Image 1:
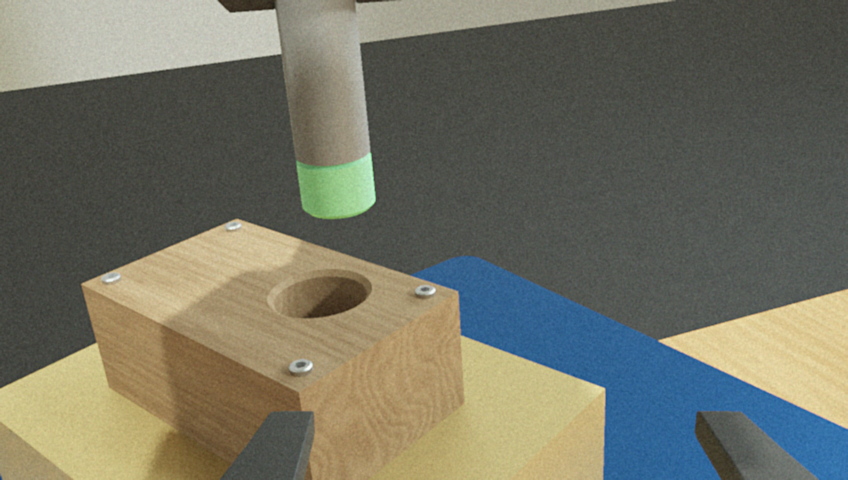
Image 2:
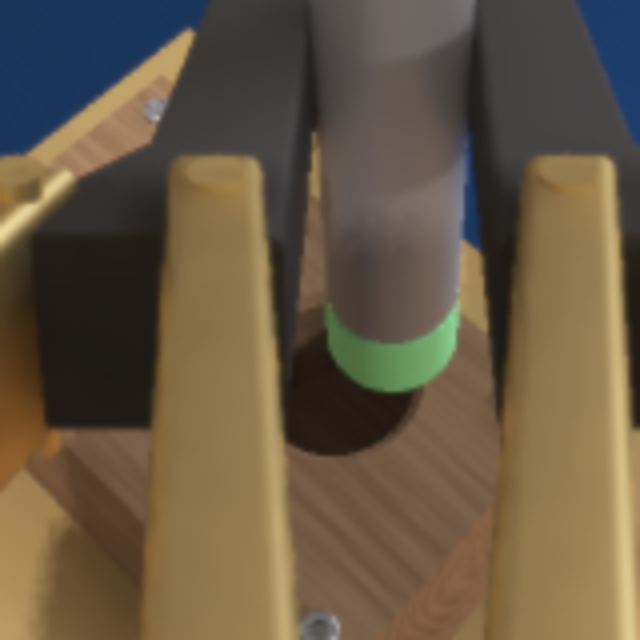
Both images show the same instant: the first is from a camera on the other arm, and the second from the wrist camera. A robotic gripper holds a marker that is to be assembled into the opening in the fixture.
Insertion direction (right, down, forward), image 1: [0.07, 0.91, 0.41]
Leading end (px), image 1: (339, 206)
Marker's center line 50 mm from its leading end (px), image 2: (391, 83)
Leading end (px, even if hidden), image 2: (391, 334)
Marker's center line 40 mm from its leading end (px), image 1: (317, 21)
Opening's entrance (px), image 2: (333, 372)
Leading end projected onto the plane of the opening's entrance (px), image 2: (391, 429)
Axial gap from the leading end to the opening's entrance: 25.0 mm
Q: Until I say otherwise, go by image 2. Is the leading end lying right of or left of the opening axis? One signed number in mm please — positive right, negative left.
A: 7.7
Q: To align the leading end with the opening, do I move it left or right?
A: Left
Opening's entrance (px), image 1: (319, 292)
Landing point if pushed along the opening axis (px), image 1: (351, 306)
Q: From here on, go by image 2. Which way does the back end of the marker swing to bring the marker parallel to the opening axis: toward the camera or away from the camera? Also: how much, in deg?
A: 0.0 degrees
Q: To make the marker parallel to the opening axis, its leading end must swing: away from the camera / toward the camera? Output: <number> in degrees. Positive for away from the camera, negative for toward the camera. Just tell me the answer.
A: 0.0
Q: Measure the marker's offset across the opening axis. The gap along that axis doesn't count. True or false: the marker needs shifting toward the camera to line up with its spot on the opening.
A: False
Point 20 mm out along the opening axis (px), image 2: (330, 296)
